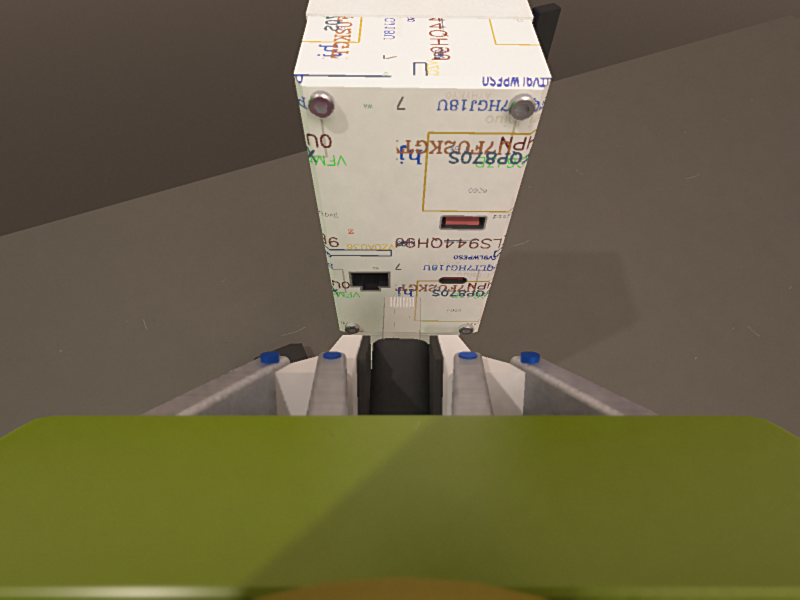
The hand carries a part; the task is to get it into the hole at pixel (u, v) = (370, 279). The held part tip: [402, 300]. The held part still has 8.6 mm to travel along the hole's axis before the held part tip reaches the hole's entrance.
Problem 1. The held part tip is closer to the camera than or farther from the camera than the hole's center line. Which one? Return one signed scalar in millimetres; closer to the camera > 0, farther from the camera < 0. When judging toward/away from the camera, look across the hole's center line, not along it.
1

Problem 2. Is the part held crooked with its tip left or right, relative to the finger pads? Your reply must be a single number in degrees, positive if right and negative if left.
2

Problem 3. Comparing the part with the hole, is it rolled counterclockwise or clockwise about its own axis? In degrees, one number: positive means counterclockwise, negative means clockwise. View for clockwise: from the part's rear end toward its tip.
1

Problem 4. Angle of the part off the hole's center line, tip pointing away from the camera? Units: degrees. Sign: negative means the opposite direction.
-11

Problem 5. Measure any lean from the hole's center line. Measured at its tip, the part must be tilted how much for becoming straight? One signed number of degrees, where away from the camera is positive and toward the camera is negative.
+11°
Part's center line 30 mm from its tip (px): [399, 392]
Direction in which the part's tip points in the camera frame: [0.03, -0.91, 0.42]
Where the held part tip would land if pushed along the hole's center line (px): [402, 279]
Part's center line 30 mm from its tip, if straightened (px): [402, 386]
